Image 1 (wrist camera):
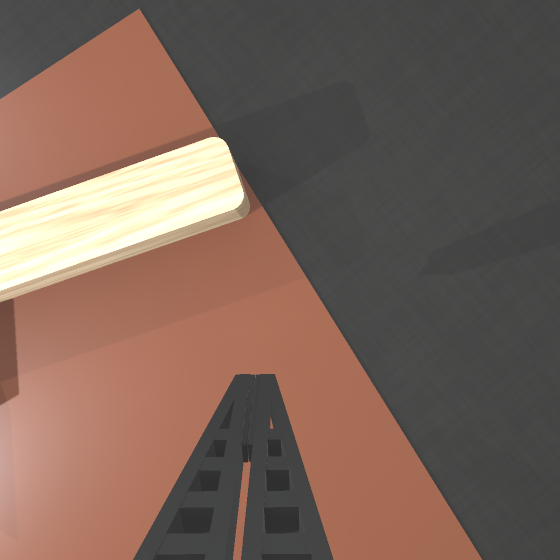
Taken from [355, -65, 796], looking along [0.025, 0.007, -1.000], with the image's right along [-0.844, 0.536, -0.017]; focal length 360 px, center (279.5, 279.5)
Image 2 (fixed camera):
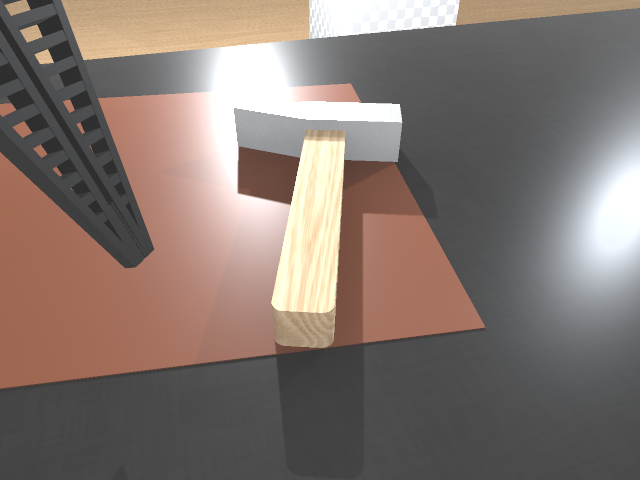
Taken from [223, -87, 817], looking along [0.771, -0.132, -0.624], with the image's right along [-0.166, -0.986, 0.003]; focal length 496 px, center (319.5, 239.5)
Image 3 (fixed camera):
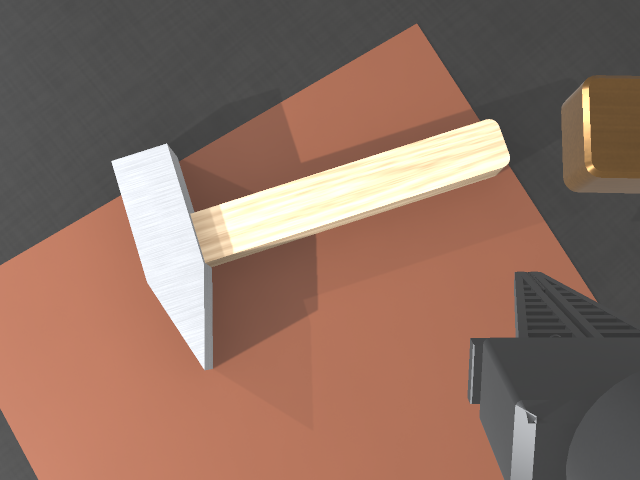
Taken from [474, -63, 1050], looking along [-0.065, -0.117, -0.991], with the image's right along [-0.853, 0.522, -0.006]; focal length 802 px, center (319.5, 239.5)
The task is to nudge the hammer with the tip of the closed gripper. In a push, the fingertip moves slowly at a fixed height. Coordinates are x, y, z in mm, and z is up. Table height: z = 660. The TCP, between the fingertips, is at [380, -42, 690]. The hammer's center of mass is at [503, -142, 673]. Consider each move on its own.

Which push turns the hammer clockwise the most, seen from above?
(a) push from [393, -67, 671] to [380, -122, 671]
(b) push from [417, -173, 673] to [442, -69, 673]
(b)

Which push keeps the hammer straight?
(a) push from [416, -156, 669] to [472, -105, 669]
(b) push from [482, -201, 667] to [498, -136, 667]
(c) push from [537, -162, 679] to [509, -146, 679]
(c)

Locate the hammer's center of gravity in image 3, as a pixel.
[186, 237]

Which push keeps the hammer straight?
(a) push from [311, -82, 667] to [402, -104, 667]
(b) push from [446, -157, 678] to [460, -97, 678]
(a)

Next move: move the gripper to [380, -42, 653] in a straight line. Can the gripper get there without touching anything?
No.

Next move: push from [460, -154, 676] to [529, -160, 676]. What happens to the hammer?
It slides, and turns counterclockwise by about 35° (seen from above).

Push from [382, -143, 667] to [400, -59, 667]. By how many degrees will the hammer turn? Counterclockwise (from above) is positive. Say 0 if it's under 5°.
-32

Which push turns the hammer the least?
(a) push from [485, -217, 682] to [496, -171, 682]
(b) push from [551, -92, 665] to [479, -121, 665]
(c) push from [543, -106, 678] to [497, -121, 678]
(a)
